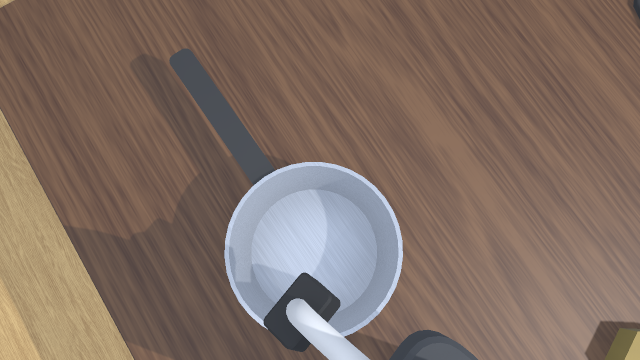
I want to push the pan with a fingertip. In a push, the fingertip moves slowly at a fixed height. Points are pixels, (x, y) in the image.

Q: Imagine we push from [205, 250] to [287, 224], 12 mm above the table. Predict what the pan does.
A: It slides, and turns clockwise by about 35° (seen from above).
